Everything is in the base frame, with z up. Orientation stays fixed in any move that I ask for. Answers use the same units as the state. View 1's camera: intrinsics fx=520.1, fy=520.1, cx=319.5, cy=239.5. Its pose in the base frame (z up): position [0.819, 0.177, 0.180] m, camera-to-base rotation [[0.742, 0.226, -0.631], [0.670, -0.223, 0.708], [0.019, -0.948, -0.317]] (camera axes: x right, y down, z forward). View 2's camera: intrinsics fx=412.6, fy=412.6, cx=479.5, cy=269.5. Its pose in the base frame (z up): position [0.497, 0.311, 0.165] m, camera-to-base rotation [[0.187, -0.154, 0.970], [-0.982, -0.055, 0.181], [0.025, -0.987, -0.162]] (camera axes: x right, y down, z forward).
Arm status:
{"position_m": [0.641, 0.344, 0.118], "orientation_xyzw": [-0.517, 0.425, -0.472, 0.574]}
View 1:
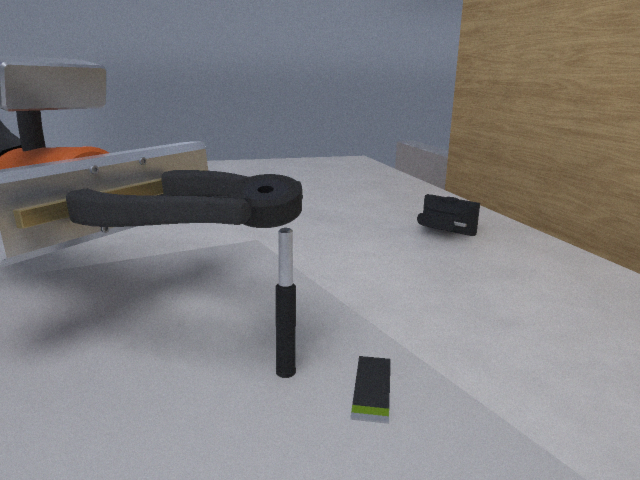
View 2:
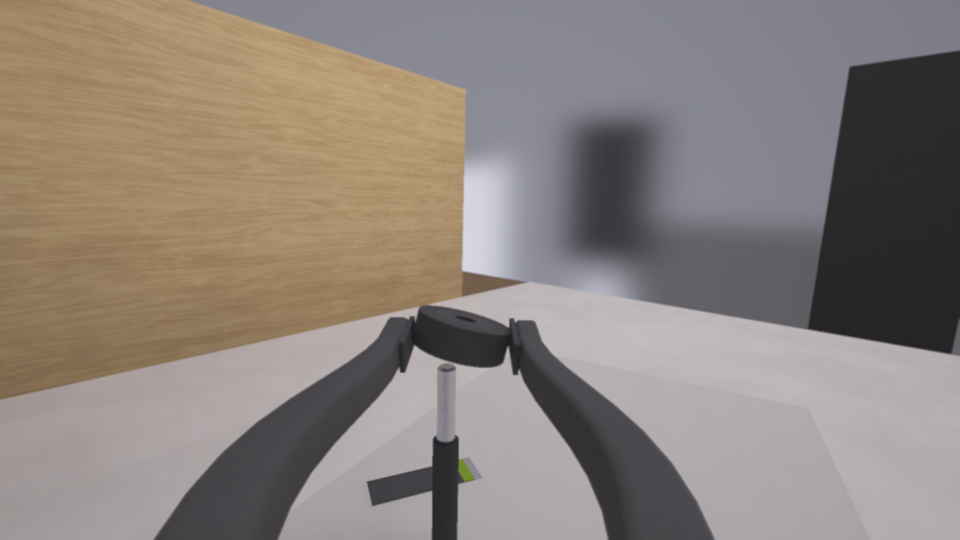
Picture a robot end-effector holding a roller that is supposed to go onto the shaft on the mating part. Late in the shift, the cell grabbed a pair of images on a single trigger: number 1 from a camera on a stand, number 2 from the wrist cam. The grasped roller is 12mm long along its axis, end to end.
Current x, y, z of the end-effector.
[0.641, 0.344, 0.118]
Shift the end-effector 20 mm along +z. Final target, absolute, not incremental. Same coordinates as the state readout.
[0.641, 0.344, 0.138]
